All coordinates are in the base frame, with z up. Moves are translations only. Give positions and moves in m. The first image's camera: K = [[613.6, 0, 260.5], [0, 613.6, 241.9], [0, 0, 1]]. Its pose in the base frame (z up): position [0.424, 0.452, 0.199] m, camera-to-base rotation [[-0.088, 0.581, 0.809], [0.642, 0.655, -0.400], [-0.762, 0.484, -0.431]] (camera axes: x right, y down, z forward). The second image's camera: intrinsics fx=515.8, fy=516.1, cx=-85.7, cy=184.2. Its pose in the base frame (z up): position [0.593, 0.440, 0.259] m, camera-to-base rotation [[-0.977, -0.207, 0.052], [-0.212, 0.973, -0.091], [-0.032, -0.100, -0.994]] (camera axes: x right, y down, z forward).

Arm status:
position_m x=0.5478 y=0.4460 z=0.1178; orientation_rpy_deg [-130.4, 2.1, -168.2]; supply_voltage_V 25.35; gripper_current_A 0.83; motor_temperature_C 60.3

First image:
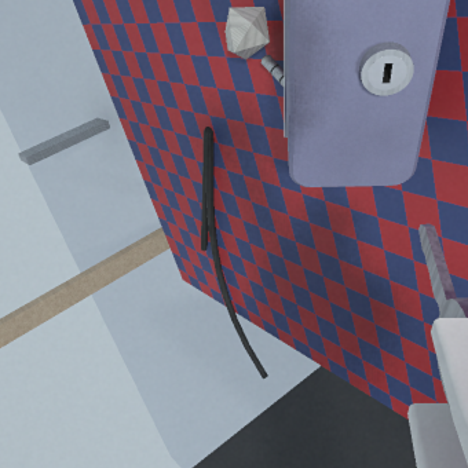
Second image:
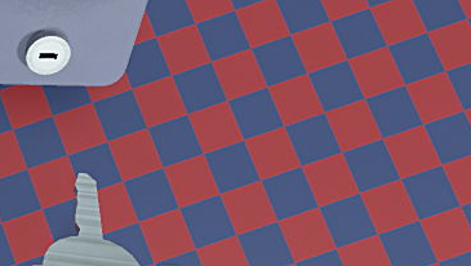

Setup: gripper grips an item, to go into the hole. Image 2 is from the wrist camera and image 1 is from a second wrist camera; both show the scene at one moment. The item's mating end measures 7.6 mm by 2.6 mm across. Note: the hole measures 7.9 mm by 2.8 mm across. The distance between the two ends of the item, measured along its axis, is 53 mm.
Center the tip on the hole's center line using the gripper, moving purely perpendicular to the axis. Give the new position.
x=0.5476 y=0.4466 z=0.1171

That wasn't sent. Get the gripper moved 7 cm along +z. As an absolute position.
x=0.5478 y=0.4460 z=0.1878
